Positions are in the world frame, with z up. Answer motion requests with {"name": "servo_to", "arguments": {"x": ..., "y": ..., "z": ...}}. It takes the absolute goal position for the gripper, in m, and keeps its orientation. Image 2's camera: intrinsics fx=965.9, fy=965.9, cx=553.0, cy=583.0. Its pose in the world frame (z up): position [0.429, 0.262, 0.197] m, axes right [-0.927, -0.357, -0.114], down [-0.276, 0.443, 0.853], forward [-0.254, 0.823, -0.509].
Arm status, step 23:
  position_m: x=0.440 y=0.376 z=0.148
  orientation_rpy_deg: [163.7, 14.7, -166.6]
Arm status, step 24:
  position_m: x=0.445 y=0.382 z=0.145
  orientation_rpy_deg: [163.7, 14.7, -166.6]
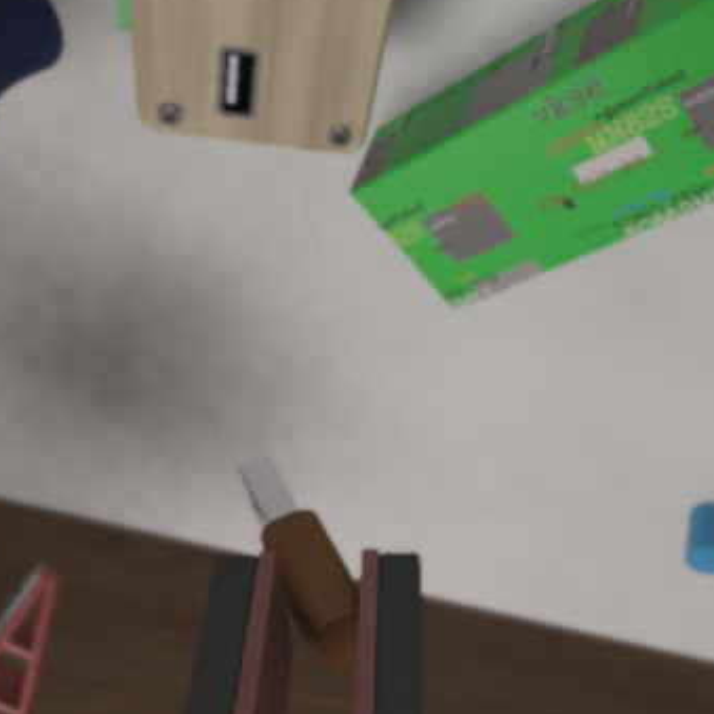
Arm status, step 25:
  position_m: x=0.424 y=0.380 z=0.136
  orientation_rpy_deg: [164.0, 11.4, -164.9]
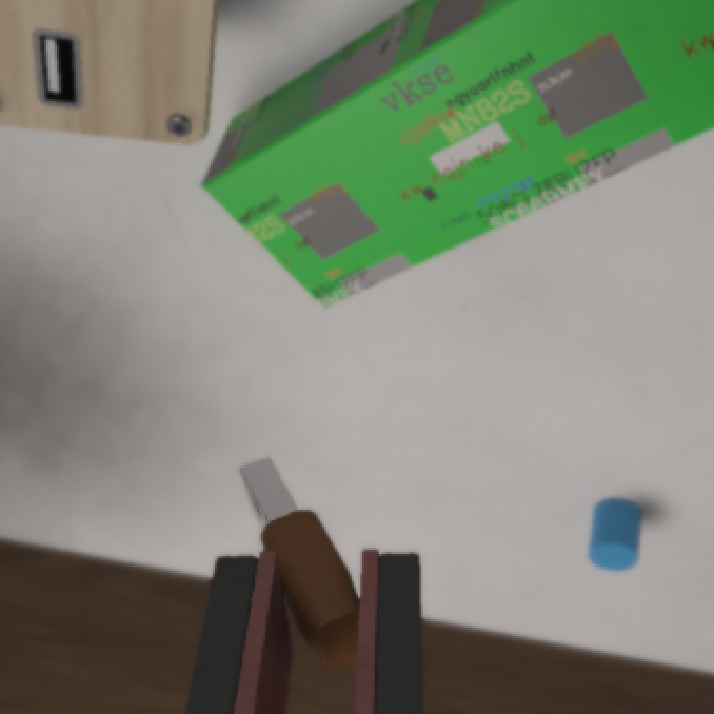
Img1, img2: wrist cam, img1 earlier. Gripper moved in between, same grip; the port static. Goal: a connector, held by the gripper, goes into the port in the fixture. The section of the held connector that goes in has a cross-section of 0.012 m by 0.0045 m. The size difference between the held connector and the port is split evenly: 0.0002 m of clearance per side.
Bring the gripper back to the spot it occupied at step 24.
{"name": "servo_to", "arguments": {"x": 0.445, "y": 0.382, "z": 0.145}}
